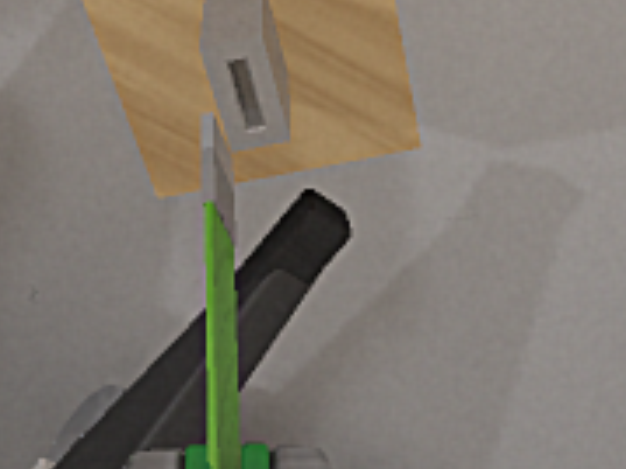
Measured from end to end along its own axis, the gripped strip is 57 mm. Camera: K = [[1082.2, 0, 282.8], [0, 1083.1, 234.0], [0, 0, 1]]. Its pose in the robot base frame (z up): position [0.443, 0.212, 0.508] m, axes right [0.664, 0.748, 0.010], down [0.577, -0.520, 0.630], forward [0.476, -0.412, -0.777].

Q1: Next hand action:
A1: Swing the gripped strip's tail end 3.7 degrees left and 16.2 degrees to the near side, pivoting on its leading end. Shift the gripped strip 2.6 mm right. Then guide it straight in.
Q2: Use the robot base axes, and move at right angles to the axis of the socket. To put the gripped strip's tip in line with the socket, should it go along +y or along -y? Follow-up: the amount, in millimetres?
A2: 2.0 mm +y
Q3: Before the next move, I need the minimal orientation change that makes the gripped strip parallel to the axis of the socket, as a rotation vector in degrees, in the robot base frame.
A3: [-9, -14, 0]
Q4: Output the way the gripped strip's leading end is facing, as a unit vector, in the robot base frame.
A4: [-0.24, 0.15, -0.96]
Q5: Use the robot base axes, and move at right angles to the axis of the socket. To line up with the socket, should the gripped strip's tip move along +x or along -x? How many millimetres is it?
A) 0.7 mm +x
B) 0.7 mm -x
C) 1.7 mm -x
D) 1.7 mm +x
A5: D
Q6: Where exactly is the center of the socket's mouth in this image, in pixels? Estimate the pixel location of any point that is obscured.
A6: (246, 96)
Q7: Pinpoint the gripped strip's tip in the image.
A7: (217, 138)
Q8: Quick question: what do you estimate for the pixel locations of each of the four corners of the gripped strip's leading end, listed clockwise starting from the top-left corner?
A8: (200, 114), (212, 112), (233, 160), (221, 162)
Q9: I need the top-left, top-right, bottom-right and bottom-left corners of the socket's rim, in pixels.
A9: (227, 64), (245, 60), (264, 127), (247, 130)
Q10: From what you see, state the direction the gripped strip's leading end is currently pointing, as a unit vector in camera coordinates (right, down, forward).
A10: [-0.05, -0.82, 0.57]
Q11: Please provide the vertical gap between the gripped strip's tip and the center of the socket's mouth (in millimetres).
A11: 7.2
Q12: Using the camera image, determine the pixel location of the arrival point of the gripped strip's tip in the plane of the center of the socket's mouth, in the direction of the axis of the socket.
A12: (219, 97)
